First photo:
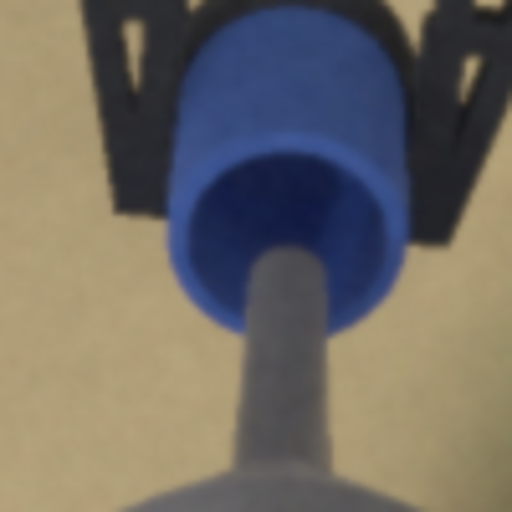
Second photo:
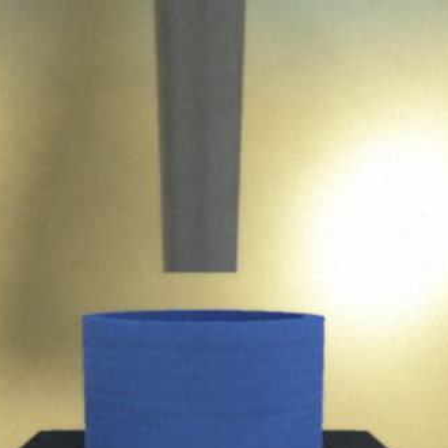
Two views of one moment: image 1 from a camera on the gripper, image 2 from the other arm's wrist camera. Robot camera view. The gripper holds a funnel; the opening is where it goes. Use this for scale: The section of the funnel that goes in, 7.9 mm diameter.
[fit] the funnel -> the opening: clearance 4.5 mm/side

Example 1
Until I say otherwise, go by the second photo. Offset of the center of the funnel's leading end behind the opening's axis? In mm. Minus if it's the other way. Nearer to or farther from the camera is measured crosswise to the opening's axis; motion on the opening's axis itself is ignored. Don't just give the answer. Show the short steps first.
The second photo: tip at [199, 272], opening at [203, 315]
The first photo: tip at [287, 280], opening at [286, 242]
Let g be the gap along the axis, d the offset away from the second photo's camera, and s the offset to the right in the second photo
s ≈ -0.3 mm
In the second photo it looks 3.6 mm out along the axis: 1.0 g + 0.06 d = 3.6
In the first photo it looks 3.1 mm out along the axis: 0.52 g + 0.85 d - 0.07 s = 3.1
Solving: g = 3.5 mm, d = 1.5 mm
So: +1.5
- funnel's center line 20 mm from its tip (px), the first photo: [283, 420]
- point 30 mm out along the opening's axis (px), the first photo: [279, 454]
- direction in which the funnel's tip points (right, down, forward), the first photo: [0.04, -0.68, 0.73]
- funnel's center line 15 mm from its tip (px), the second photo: [199, 81]
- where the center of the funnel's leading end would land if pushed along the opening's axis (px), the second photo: [199, 314]
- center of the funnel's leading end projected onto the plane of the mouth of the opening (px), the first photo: [288, 258]
